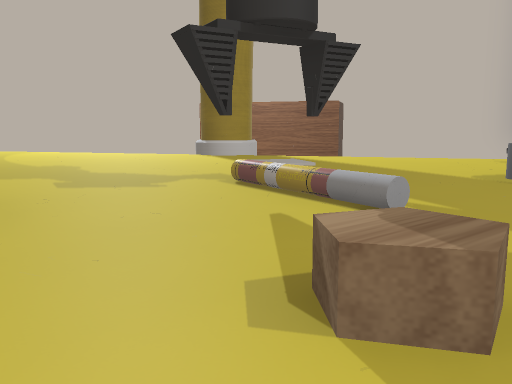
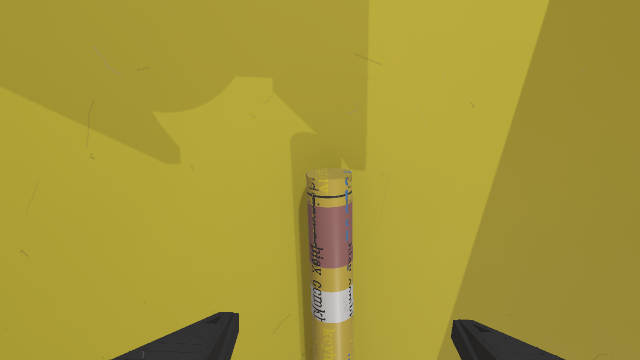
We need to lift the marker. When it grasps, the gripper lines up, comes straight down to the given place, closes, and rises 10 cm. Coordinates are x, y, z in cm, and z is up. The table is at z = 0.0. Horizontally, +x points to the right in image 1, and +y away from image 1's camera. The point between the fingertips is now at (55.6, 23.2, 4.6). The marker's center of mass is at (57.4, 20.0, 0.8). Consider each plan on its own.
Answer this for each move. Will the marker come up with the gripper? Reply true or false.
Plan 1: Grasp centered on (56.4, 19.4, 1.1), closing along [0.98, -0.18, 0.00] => false
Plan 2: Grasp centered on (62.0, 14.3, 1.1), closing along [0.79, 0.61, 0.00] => false
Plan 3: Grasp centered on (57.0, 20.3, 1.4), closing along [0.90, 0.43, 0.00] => false
